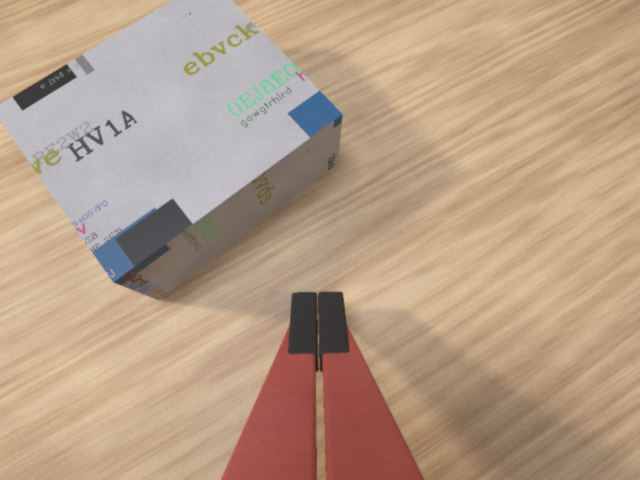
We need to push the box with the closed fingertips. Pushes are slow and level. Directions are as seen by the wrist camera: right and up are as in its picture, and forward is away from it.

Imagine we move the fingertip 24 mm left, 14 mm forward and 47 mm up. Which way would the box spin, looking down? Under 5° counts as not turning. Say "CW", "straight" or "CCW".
CCW

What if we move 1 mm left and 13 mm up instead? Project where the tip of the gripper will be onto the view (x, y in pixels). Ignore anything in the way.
(313, 261)

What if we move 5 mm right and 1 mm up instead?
(334, 298)

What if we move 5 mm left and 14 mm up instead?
(302, 258)

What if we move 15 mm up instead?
(317, 255)

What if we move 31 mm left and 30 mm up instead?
(222, 206)
